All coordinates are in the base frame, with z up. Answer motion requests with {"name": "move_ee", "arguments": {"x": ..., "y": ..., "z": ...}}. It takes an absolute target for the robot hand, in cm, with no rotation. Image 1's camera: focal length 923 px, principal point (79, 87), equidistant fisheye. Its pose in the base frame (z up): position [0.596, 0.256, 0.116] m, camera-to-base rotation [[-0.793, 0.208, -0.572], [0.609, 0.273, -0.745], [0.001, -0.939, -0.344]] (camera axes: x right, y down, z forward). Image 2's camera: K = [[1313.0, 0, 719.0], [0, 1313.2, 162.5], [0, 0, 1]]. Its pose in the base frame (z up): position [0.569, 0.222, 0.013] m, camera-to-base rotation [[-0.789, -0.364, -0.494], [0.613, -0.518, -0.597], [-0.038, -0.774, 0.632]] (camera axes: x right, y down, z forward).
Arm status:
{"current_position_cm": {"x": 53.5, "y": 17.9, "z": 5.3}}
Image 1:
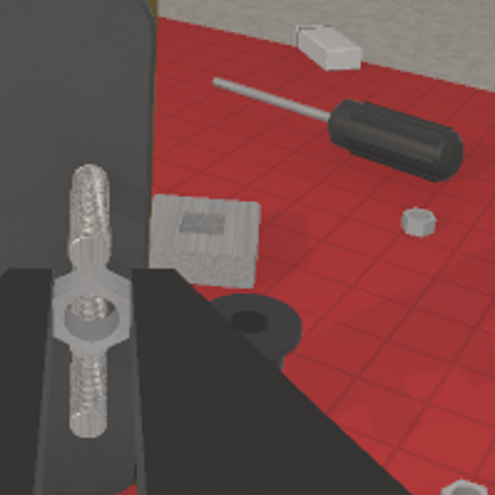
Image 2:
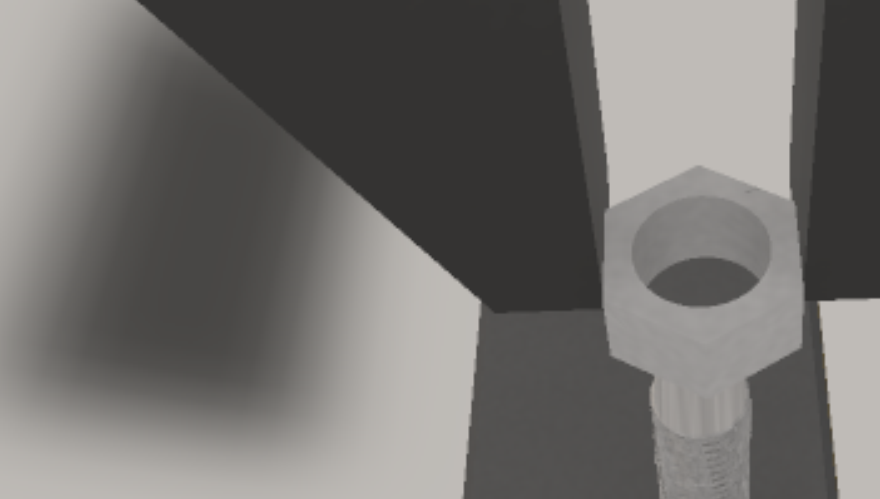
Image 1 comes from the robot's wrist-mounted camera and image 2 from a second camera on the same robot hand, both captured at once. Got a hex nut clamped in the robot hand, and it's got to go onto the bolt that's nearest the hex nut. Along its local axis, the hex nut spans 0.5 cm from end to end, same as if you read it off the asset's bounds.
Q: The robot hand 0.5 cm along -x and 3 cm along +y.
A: {"name": "move_ee", "arguments": {"x": 53.0, "y": 20.9, "z": 5.3}}
